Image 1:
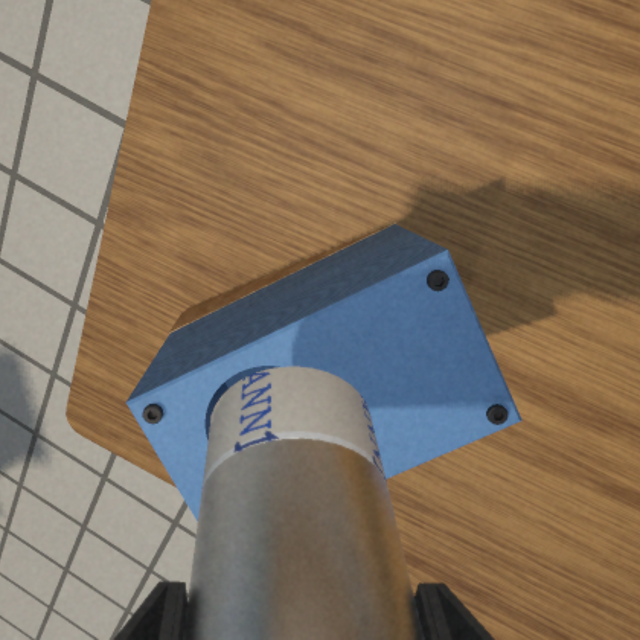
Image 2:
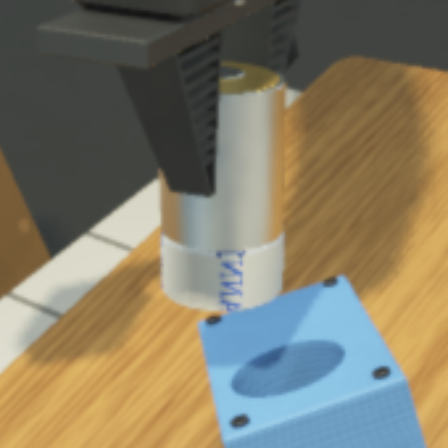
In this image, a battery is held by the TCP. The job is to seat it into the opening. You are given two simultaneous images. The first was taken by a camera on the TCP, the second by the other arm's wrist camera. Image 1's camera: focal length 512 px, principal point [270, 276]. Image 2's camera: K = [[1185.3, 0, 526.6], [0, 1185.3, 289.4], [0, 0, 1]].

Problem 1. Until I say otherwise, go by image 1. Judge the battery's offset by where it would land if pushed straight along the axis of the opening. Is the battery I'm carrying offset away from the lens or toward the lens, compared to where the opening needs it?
It's offset toward the lens.

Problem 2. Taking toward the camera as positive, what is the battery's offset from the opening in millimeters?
13.5 mm

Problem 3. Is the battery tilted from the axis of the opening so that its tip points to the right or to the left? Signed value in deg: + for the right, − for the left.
-1

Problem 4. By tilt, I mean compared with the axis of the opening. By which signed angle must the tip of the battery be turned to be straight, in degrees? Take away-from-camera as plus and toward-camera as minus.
+18°

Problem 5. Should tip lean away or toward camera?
away
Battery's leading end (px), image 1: [290, 427]
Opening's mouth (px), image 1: [268, 426]
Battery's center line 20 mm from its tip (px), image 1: [295, 515]
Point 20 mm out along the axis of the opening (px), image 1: [267, 470]
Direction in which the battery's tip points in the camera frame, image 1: [-0.01, -0.50, 0.87]
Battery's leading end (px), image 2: [223, 286]
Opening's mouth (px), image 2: [288, 367]
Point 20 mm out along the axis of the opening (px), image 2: [267, 305]
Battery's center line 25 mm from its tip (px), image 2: [222, 204]
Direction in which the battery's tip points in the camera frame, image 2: [-0.10, 0.90, 0.42]
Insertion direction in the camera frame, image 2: [0.21, 0.90, 0.39]
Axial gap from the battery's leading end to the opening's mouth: 25.7 mm
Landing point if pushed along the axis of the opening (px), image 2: [250, 365]
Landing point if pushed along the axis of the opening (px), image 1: [287, 377]
